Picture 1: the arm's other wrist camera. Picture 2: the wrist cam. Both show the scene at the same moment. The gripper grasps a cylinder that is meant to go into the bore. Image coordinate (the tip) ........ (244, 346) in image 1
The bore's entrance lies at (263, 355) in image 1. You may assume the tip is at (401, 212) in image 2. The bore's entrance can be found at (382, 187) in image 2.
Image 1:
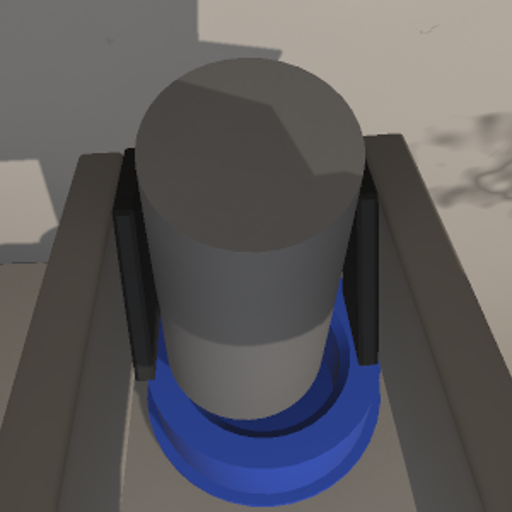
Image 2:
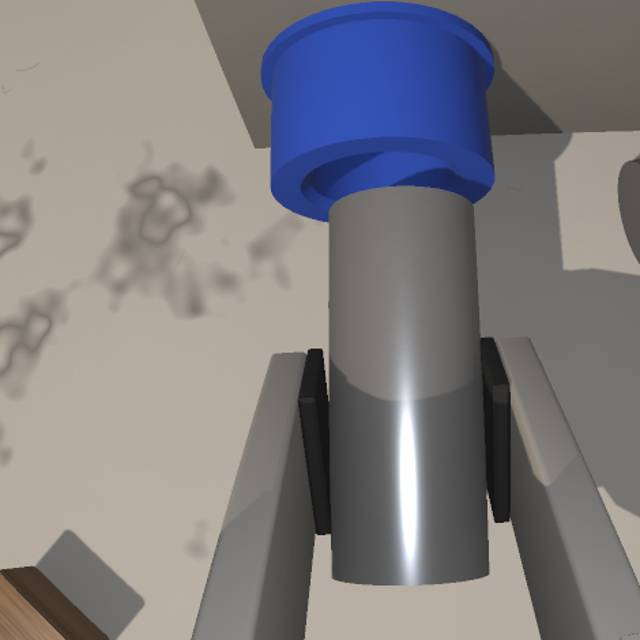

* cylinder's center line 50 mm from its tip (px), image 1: (249, 185)
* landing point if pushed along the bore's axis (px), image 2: (399, 186)
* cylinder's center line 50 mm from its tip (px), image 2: (409, 526)
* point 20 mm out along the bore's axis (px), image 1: (263, 310)
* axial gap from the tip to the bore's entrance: 4.7 mm
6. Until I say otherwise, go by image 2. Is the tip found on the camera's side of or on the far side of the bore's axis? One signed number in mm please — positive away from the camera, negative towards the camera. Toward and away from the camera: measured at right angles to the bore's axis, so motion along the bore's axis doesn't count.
0.1
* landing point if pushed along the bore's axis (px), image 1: (245, 356)
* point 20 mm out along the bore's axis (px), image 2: (388, 304)
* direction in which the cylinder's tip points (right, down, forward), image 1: [-0.02, 0.64, 0.77]
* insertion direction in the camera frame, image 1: [0.01, 0.62, 0.78]
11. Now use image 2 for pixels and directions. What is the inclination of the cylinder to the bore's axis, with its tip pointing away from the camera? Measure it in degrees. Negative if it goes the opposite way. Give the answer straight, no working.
-1
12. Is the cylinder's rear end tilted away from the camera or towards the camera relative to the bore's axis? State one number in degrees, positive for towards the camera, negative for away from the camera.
-1
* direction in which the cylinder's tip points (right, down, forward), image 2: [-0.03, -0.95, 0.30]
